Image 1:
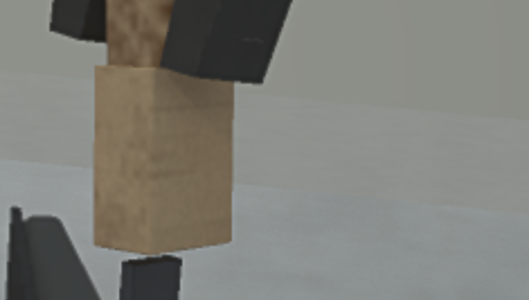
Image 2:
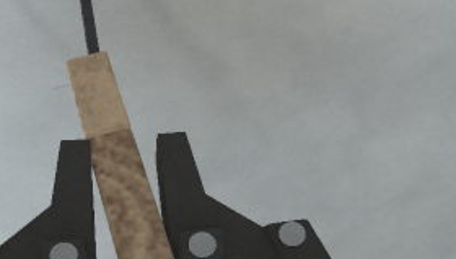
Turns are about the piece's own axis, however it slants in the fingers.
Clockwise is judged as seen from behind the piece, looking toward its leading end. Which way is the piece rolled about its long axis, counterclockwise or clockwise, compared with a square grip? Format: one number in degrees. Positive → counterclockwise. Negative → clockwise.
+5
